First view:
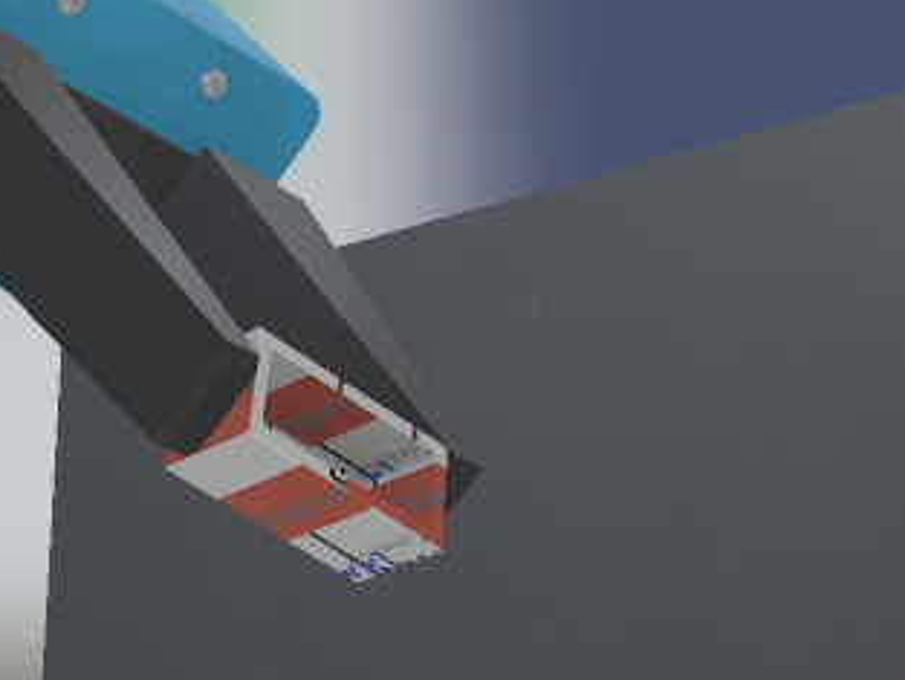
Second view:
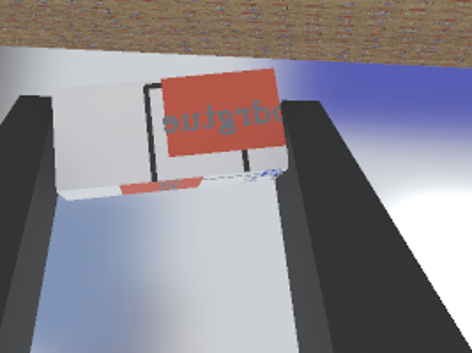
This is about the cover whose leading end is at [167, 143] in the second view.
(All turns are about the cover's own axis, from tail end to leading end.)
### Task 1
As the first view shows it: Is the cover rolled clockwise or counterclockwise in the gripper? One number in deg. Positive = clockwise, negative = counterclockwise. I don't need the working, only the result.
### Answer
7
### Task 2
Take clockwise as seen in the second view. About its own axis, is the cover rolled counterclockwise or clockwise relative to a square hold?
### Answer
Counterclockwise
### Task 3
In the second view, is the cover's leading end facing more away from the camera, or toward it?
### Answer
Away
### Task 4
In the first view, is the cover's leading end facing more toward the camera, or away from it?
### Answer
Toward
